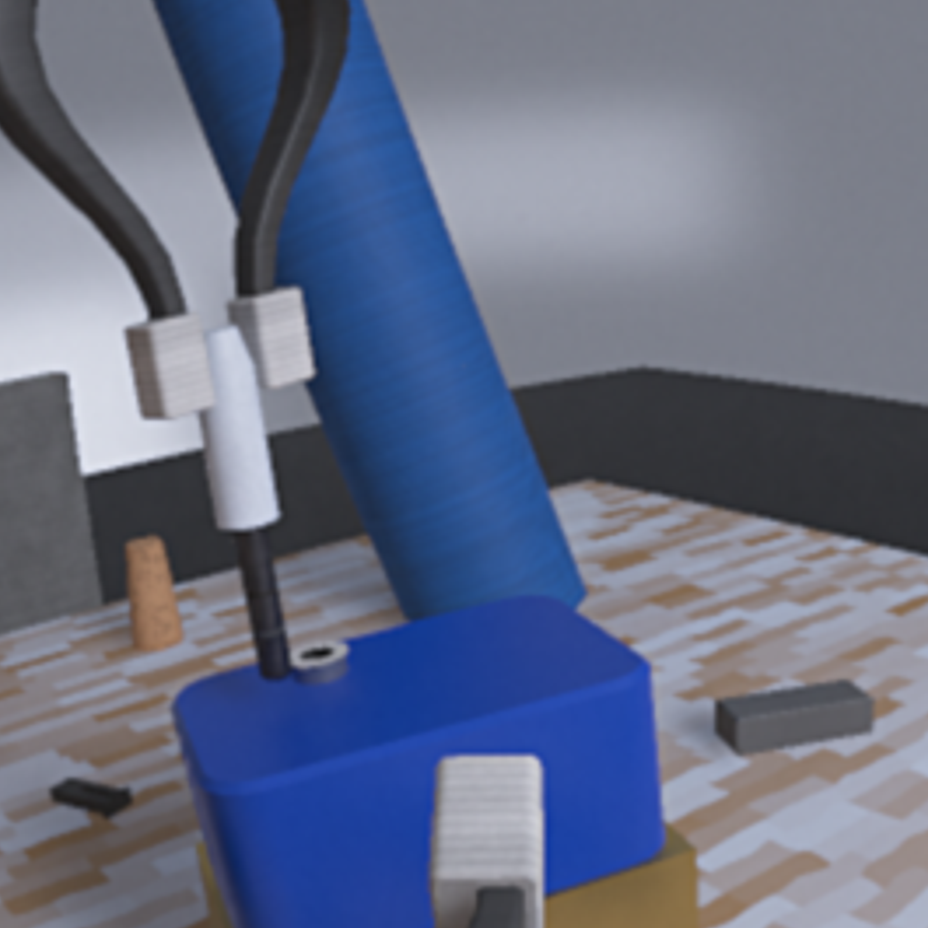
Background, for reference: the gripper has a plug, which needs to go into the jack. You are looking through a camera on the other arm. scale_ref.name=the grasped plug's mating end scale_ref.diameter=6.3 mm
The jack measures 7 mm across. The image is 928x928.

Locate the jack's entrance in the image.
(316, 653)
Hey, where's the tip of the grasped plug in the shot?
(277, 676)
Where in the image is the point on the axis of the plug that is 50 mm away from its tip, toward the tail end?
(228, 409)
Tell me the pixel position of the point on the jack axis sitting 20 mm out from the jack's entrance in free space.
(297, 554)
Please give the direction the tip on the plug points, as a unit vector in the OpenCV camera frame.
[0.10, 0.90, 0.42]
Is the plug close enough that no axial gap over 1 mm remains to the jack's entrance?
Yes
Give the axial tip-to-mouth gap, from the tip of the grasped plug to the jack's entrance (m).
0.0006 m
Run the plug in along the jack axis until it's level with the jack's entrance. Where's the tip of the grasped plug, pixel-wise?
(278, 680)
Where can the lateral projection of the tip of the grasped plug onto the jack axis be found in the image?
(316, 650)
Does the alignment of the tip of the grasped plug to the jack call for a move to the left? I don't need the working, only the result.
No
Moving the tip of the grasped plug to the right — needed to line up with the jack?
Yes
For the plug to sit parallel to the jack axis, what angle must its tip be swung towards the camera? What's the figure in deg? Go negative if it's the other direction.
+0.2
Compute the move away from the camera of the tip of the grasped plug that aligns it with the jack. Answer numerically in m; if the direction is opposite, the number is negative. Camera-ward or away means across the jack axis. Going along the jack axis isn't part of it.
+0.0093
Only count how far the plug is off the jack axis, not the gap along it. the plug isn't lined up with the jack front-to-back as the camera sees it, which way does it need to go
back, away from the camera
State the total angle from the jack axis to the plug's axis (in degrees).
0.7°
